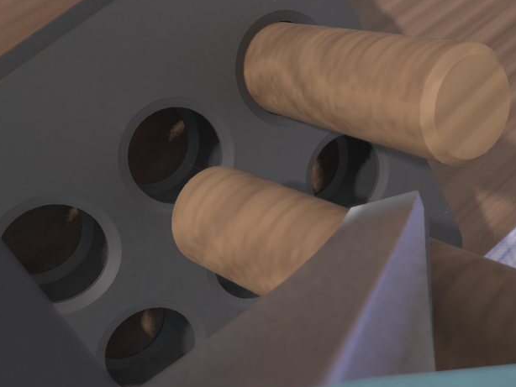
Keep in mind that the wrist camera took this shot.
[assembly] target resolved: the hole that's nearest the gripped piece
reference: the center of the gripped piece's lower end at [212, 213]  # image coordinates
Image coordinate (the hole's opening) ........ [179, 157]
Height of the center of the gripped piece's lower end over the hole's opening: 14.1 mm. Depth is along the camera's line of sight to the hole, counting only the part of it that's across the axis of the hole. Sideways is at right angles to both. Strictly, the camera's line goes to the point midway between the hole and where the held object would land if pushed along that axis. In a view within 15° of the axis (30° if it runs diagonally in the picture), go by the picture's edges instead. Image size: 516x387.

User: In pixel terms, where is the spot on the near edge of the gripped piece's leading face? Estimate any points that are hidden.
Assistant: [180, 197]
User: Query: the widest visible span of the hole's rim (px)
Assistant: 98 px
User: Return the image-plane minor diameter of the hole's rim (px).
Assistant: 94 px
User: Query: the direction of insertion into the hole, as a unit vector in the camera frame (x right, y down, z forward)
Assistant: [-0.61, -0.31, 0.73]
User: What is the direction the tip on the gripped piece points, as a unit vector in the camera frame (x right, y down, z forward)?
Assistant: [-0.75, -0.30, 0.59]
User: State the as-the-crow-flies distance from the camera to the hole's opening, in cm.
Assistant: 13.8 cm
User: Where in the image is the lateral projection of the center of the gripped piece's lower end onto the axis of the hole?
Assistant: [211, 173]
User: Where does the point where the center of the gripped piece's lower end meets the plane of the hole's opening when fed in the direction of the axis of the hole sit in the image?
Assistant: [180, 195]
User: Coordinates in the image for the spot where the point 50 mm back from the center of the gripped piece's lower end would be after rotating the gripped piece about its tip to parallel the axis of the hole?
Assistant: [387, 316]
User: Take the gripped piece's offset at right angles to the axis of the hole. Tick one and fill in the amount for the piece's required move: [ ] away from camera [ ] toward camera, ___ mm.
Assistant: Toward camera, 4 mm
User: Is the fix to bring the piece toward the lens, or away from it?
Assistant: Toward the lens, 4 mm.
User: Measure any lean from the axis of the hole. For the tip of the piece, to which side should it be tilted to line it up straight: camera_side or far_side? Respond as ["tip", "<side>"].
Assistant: ["tip", "far_side"]
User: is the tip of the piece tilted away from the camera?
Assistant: no
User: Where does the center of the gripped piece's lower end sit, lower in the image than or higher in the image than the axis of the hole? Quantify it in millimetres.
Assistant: Lower, 6 mm
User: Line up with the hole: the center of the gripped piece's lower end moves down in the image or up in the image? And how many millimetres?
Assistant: Up, 6 mm
